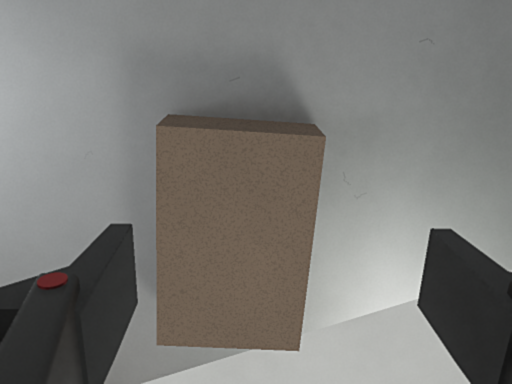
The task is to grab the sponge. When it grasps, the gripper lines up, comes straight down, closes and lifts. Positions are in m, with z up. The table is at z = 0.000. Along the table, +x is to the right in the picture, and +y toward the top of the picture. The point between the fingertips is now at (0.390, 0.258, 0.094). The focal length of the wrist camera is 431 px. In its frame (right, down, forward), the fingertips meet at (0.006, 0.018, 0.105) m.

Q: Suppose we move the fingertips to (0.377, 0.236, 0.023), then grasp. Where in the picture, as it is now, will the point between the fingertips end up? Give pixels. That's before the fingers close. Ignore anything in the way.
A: (235, 231)

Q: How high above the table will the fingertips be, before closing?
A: 0.023 m

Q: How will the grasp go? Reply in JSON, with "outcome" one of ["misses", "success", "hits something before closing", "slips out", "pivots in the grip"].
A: {"outcome": "success"}

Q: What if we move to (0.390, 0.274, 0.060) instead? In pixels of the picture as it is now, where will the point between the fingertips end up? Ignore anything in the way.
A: (272, 166)

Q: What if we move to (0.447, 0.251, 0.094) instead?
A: (509, 288)

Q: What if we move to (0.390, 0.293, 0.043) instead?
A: (270, 97)

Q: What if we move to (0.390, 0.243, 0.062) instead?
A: (272, 258)
